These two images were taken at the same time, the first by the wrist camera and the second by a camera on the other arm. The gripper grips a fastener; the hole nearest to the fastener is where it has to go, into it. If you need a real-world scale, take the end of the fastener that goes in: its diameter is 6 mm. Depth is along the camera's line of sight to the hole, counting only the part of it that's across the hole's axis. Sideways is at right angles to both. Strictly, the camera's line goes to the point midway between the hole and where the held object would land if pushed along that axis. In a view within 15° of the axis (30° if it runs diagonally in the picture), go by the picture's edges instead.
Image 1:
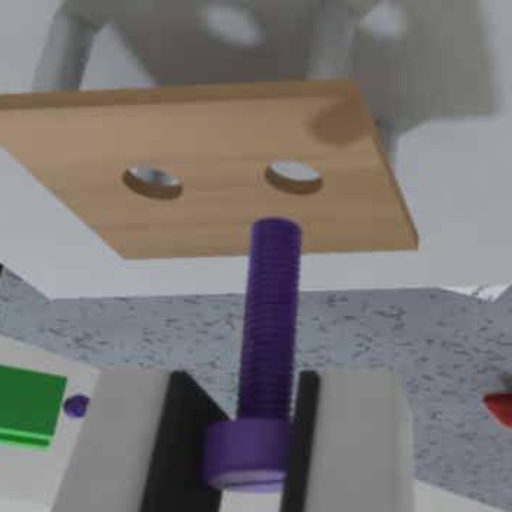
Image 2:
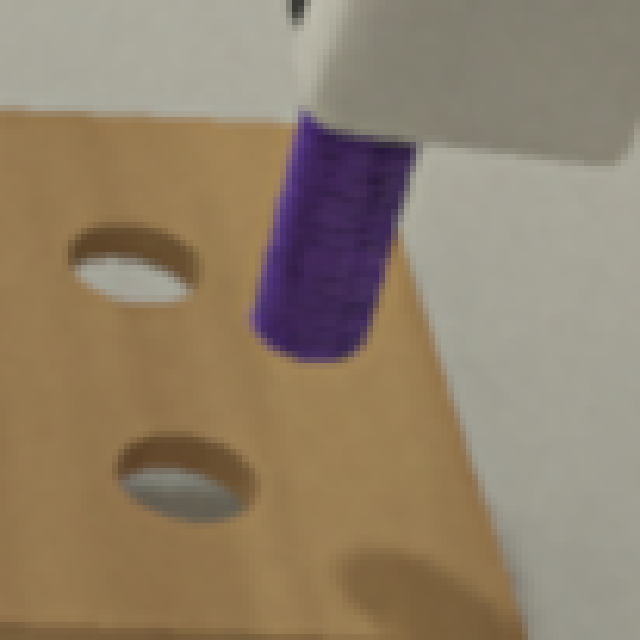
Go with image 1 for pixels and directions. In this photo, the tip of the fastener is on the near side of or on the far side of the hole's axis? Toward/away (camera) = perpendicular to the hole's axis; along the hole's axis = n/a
near side
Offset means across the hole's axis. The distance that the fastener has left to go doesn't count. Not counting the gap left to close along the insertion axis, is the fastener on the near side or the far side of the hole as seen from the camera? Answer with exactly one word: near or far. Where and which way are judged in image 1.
near
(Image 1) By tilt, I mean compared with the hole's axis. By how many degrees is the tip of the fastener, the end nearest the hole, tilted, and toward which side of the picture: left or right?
4° to the left
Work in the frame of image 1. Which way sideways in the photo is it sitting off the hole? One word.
left
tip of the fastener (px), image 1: (277, 228)
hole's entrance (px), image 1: (294, 179)
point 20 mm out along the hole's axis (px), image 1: (273, 319)
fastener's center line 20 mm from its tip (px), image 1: (265, 386)
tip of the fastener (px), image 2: (308, 328)
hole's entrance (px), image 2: (187, 477)
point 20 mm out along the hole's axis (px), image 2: (272, 141)
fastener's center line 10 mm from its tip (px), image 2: (351, 162)
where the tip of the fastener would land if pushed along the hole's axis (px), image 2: (265, 487)
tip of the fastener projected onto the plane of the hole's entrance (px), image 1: (287, 160)
